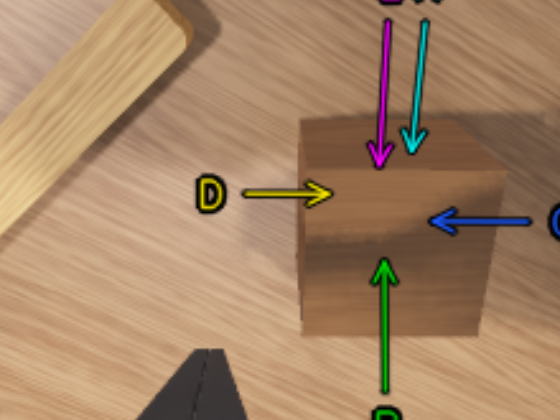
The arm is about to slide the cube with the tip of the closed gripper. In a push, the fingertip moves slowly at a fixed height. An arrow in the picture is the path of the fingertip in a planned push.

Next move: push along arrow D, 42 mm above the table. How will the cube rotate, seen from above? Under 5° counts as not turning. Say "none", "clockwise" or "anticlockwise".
clockwise
